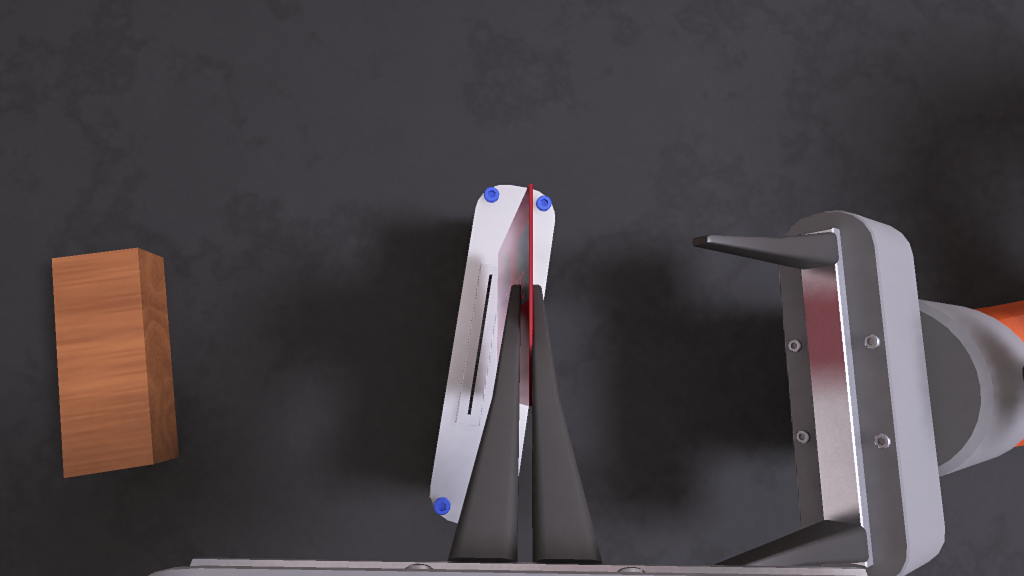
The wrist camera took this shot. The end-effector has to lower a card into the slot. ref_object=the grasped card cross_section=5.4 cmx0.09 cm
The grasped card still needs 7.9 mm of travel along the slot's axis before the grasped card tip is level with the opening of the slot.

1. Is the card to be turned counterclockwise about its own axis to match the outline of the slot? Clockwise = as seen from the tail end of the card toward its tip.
No
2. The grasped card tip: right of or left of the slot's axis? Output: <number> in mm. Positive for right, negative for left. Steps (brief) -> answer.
Tip at [498, 324], slot at [480, 343]
Gap along the axis ≈ 7.9 mm
Pushed straight in, it lands at [497, 325]
Its miss has a component of 17.2 px right
Scale that way ≈ 2.6 px/mm
Offset = 17.2 / 2.6 = 6.6 mm
Answer: 6.6
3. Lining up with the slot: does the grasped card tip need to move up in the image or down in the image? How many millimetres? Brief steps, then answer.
Tip at [498, 324], slot at [480, 343]
Gap along the axis ≈ 7.9 mm
Pushed straight in, it lands at [497, 325]
Its miss has a component of 17.8 px up in the image
Scale that way ≈ 2.6 px/mm
Offset = 17.8 / 2.6 = 6.8 mm
Answer: Down, 6.8 mm
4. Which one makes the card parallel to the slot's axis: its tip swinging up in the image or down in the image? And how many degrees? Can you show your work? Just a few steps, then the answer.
Tip at [498, 324]
50 mm back along its center line: [513, 308]
If it were straight, that would be at [506, 310]
The difference has a component of 1.1 px up in the image
At about 3.36 px/mm, that's 1.1 / 3.36 = 0.3 mm
Its tail end leans asin(0.3 / 50) = 0° that way
Answer: 0°
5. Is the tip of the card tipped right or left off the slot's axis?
Left
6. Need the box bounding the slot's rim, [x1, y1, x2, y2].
[467, 277, 492, 411]
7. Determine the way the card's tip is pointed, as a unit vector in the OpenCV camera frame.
[-0.11, 0.15, 0.98]
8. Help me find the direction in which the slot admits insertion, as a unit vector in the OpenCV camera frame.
[-0.07, 0.14, 0.99]
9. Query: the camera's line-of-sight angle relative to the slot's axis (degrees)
3°
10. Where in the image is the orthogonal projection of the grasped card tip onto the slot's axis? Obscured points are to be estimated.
[480, 342]
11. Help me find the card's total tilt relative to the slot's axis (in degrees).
2°
